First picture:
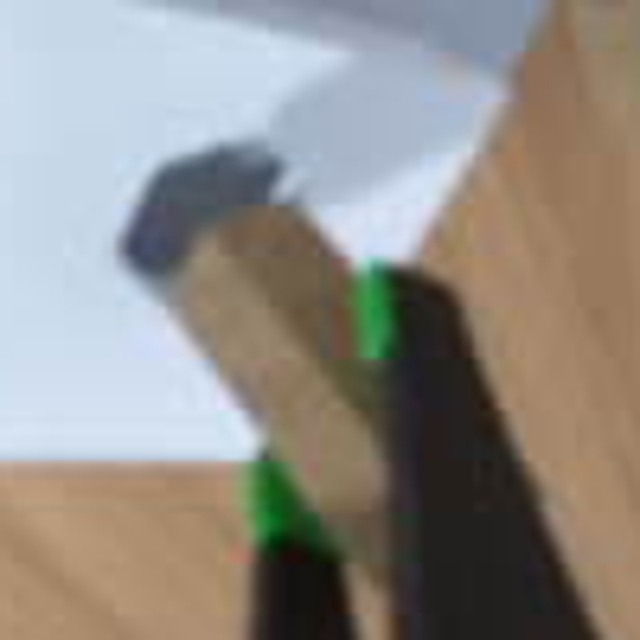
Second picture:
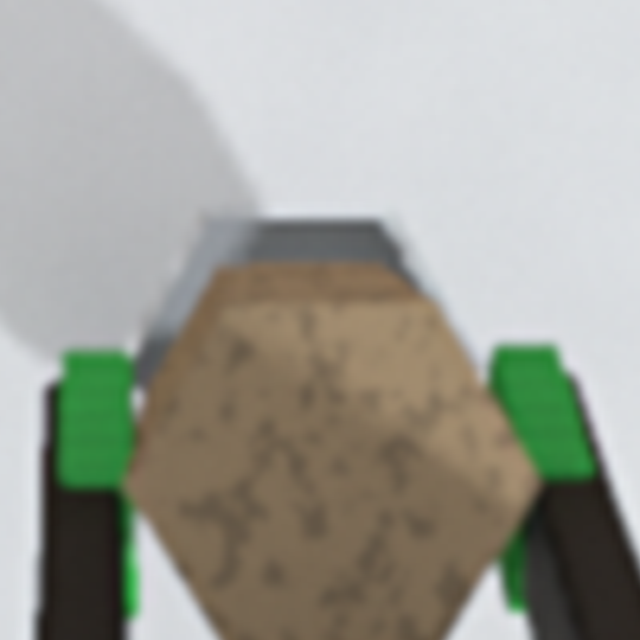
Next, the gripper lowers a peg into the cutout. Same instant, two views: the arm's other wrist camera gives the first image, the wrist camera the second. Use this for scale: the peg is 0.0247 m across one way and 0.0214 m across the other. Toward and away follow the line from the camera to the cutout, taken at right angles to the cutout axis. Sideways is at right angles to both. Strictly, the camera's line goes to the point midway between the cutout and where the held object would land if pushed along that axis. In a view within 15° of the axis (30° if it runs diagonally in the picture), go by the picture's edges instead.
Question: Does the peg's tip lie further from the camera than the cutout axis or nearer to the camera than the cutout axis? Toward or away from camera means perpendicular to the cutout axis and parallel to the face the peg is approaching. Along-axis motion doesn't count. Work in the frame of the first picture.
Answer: nearer

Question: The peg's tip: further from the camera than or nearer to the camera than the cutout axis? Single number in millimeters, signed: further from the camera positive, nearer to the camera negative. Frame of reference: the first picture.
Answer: -1.8

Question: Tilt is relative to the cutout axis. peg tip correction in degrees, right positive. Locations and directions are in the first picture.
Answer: 2

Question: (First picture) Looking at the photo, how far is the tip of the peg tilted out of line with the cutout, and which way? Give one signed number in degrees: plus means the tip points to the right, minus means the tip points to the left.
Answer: -2°
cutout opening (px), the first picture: (213,224)
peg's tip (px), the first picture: (251,274)
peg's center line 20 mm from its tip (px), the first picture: (328,369)
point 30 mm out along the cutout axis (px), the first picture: (317,366)
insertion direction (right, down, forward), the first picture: [-0.48, -0.70, 0.53]
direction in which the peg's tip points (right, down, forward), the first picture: [-0.49, -0.67, 0.55]
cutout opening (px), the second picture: (298,369)
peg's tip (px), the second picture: (298,402)
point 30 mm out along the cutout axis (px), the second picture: (333,404)
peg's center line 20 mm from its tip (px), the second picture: (309,430)
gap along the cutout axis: 13.1 mm
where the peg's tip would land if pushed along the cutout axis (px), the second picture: (284,386)
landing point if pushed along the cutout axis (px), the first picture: (208,216)

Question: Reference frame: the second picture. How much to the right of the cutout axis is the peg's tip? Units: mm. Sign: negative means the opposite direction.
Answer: -1.2

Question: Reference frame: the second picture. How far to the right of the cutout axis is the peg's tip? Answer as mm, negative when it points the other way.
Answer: -1.2
